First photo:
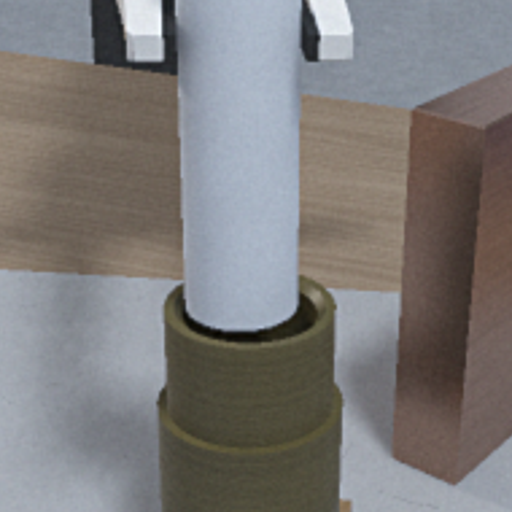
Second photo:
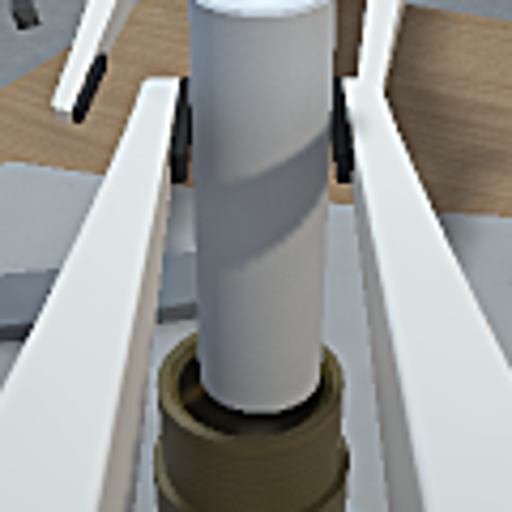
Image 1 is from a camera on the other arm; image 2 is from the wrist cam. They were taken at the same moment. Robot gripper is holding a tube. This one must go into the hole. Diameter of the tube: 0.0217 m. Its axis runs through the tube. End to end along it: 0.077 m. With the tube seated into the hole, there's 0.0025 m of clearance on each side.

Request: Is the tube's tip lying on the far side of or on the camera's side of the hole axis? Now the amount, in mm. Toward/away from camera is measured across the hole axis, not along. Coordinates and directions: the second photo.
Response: 1.1 mm to the far side
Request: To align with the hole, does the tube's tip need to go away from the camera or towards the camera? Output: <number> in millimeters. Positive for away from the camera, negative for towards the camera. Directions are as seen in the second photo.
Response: -1.1
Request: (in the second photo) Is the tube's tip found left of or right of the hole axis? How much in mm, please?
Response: 1.7 mm right
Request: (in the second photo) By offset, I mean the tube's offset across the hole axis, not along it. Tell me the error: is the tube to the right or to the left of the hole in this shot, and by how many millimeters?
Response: To the right, 1.7 millimeters
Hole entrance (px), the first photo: (250, 305)
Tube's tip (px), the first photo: (241, 303)
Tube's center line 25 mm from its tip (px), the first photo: (240, 184)
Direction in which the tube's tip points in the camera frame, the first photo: [-0.04, 0.90, 0.44]
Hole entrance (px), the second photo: (250, 379)
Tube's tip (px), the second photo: (260, 371)
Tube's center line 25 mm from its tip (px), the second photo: (260, 266)
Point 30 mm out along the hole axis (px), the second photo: (249, 252)
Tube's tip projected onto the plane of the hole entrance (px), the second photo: (260, 375)
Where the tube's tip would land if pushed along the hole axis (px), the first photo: (241, 308)
